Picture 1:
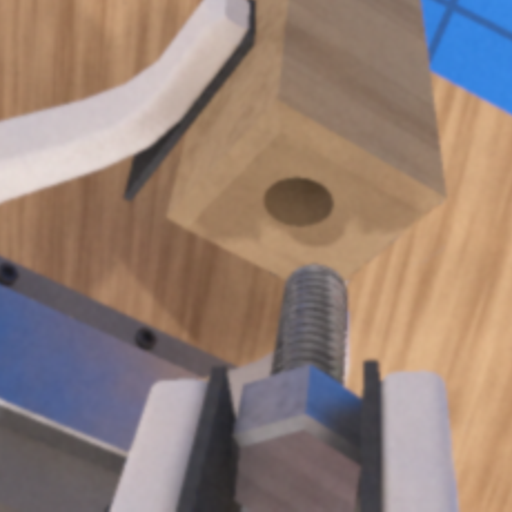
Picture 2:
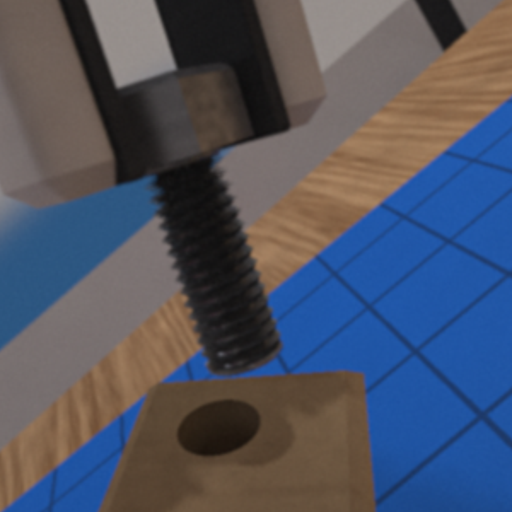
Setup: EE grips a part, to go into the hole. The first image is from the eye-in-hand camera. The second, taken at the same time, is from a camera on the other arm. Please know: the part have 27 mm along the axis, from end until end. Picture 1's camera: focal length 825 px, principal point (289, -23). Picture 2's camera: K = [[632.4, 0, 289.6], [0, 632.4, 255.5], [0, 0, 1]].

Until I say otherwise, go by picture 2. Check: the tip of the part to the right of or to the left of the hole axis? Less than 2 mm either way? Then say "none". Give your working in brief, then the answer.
Tip at (246, 358), hole at (218, 426)
Gap along the axis ≈ 9.8 mm
Pushed straight in, it lands at (260, 436)
Its miss has a component of 38.7 px right
Scale that way ≈ 9.51 px/mm
Offset = 38.7 / 9.51 = 4.1 mm
So: Right
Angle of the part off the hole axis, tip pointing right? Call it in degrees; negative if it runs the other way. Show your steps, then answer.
Tip at (246, 358)
20 mm back along its center line: (180, 161)
If it were straight, that would be at (211, 161)
The difference has a component of 29.6 px left
At about 11.47 px/mm, that's 29.6 / 11.47 = 2.6 mm
Its rear end leans asin(2.6 / 20) = 7° that way, so its tip points right
So: +7
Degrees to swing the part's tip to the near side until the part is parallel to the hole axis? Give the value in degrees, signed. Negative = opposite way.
-14
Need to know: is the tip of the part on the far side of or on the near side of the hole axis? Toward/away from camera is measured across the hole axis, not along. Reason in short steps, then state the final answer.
Picture 2: tip at (246, 358), hole at (218, 426)
Picture 1: tip at (316, 290), hole at (298, 202)
Let g be the gap along the axis, d the offset away from picture 2's camera, and s the offset to the right in picture 2
s ≈ 4.1 mm
In picture 2 it looks 5.6 mm out along the axis: 0.78 g + 0.62 d - 0.02 s = 5.6
In picture 1 it looks 10.1 mm out along the axis: 0.74 g - 0.64 d + 0.21 s = 10.1
Solving: g = 9.8 mm, d = -3.1 mm
So: Near side
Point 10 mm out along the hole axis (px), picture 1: (294, 266)
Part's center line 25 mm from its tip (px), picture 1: (298, 464)
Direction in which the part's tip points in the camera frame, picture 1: [0.10, -0.29, 0.95]
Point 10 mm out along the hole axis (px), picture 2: (202, 348)
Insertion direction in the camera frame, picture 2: [0.12, 0.90, 0.42]
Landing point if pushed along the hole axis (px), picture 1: (318, 226)
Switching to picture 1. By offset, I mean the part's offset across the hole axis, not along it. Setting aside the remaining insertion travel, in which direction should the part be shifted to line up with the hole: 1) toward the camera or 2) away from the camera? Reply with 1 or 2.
1
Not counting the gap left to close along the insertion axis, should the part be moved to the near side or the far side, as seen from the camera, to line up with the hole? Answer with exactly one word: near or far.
near
